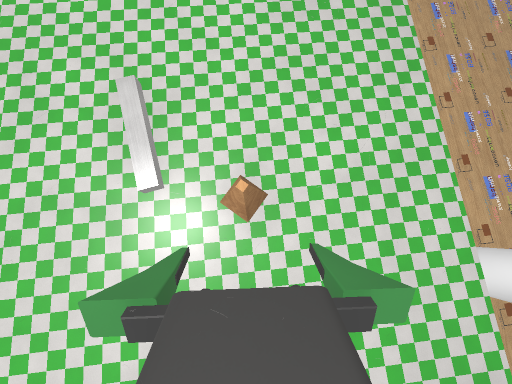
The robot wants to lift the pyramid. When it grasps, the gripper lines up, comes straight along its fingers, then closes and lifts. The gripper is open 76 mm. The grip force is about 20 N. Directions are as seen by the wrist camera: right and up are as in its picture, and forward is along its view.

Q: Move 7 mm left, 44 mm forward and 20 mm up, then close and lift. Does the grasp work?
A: No.

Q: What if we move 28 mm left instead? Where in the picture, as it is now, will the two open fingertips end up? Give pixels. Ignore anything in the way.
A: (145, 250) and (265, 246)

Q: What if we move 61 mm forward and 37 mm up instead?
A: (210, 191) and (292, 189)
